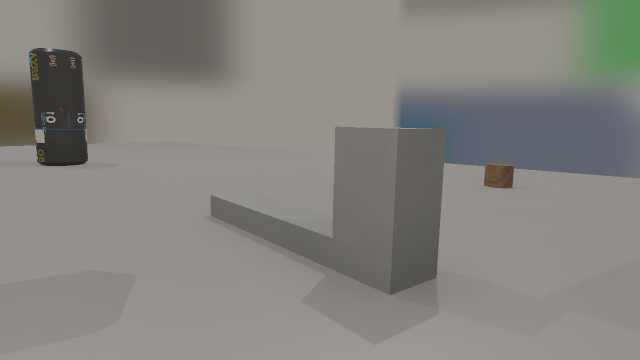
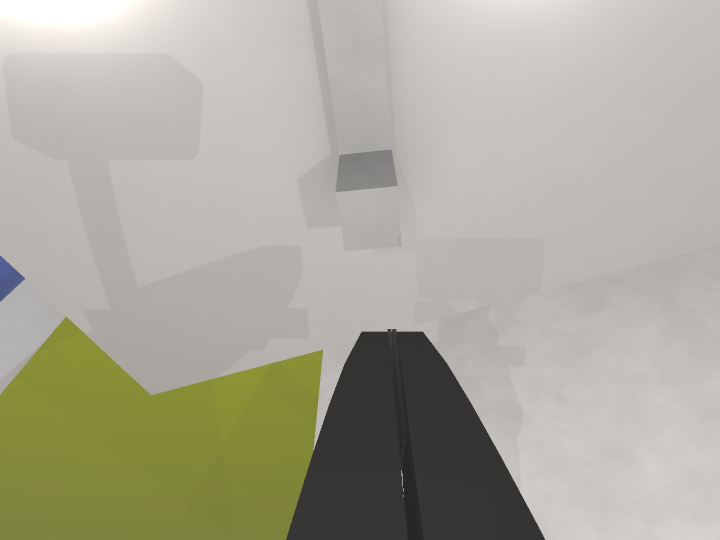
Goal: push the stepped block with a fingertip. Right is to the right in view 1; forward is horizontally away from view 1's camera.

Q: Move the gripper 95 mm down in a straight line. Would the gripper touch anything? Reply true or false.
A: true
